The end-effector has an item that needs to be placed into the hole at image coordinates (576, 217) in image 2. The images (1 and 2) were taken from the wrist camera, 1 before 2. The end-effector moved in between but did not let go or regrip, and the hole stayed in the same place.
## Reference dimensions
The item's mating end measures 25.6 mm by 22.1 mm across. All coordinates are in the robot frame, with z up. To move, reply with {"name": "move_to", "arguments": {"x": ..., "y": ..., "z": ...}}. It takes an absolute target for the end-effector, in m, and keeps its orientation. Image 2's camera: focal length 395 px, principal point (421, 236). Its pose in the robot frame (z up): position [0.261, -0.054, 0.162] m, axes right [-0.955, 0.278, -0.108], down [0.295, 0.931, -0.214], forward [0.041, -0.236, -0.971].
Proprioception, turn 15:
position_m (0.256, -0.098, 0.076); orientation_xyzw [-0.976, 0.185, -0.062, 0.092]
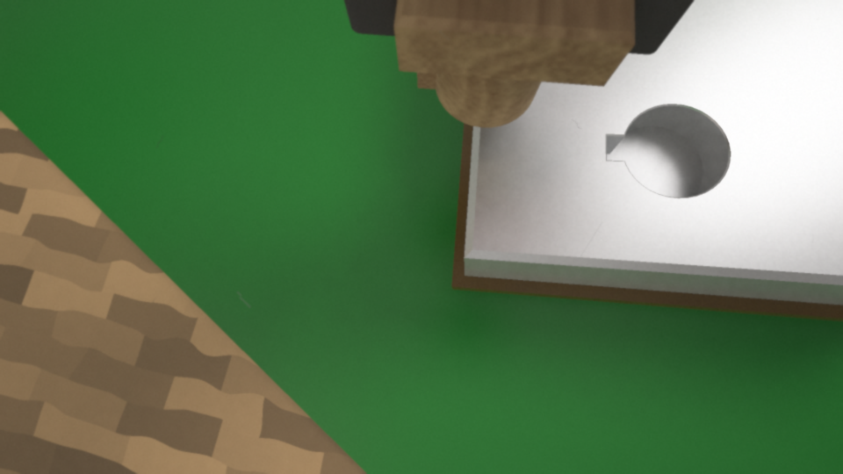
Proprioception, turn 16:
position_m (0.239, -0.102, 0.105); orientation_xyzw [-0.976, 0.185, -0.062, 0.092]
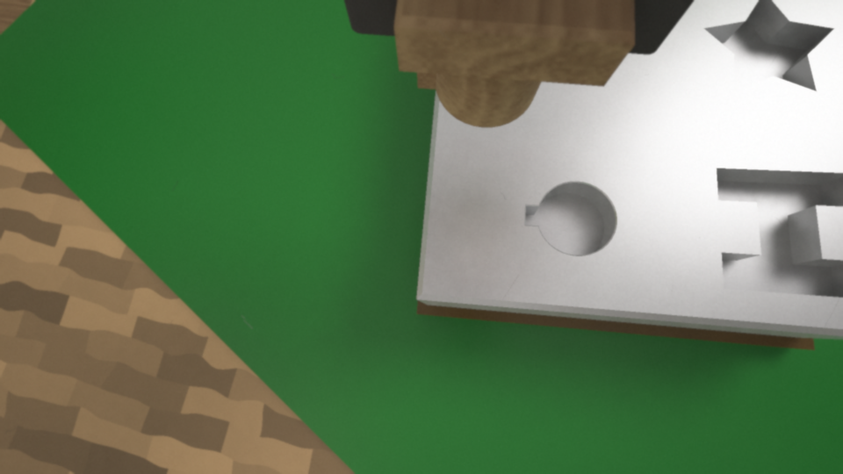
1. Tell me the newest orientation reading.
[-0.976, 0.185, -0.062, 0.092]
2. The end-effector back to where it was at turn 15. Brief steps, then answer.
Now at (0.239, -0.102, 0.105)
Move by (0.017, 0.004, -0.029)
x: 0.239 + 0.017 = 0.256
y: -0.102 + 0.004 = -0.098
z: 0.105 - 0.029 = 0.076
=> {"name": "move_to", "arguments": {"x": 0.256, "y": -0.098, "z": 0.076}}
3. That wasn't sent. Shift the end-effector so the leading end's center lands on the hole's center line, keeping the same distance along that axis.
{"name": "move_to", "arguments": {"x": 0.218, "y": -0.074, "z": 0.105}}
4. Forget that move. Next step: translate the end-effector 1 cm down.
{"name": "move_to", "arguments": {"x": 0.239, "y": -0.102, "z": 0.095}}
